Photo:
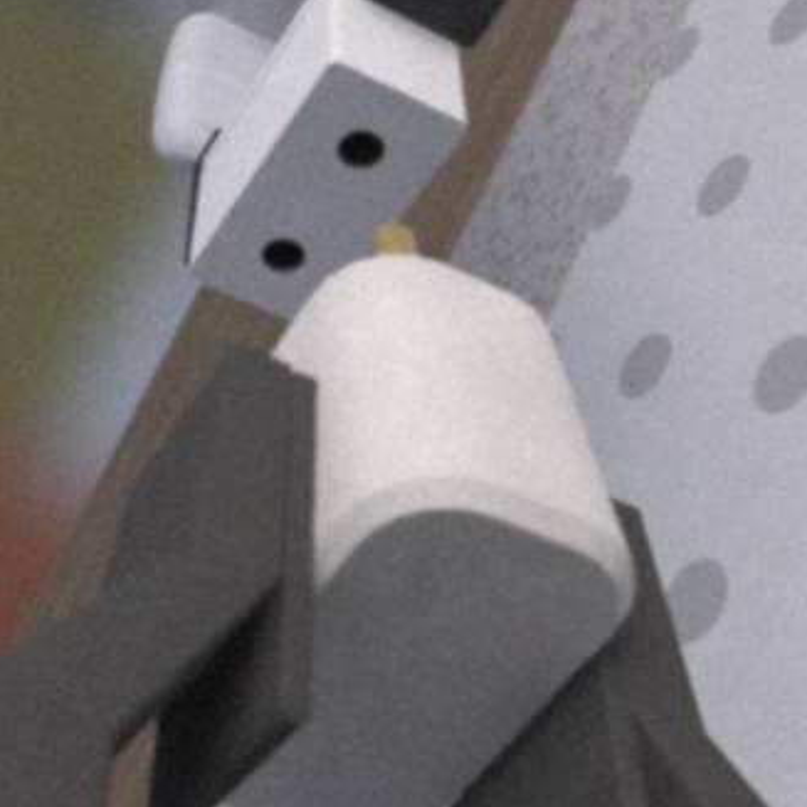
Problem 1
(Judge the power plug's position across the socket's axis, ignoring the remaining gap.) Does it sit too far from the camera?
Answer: No.
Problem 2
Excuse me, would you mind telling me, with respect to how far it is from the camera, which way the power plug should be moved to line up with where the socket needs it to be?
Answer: Farther from the camera
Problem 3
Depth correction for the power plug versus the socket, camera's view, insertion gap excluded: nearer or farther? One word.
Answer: farther
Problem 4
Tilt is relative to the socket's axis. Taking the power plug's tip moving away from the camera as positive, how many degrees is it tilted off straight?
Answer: 7.5°
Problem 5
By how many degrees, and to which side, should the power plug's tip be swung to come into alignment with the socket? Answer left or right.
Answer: 4.6 degrees, right
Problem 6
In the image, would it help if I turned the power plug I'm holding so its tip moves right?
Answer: Yes
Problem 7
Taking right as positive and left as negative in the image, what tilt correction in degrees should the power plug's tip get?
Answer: 4.6°
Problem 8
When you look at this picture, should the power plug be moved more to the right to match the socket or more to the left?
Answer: left
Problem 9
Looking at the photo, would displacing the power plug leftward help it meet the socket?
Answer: Yes
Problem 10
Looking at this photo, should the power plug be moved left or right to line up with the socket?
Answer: It should be moved left.
